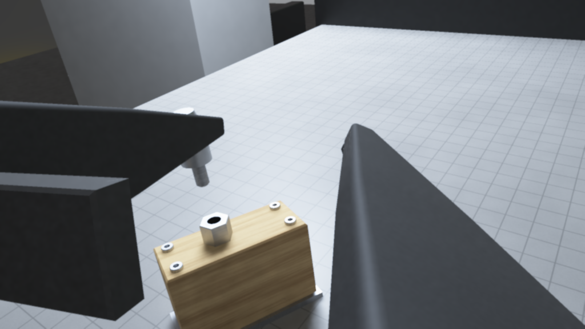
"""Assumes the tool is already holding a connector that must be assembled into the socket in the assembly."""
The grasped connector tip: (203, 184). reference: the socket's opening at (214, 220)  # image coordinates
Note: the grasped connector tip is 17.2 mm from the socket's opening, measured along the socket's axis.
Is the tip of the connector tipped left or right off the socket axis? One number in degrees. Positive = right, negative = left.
1
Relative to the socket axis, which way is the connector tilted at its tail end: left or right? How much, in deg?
1° left
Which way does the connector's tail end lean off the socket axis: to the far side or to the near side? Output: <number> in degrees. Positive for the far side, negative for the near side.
-1
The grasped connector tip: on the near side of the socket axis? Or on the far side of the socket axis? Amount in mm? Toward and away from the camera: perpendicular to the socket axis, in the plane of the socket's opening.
0 mm
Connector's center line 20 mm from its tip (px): (190, 140)
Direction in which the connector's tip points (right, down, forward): [0.15, 0.88, 0.46]
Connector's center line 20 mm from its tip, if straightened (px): (192, 139)
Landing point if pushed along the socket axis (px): (212, 220)
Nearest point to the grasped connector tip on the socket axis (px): (205, 184)
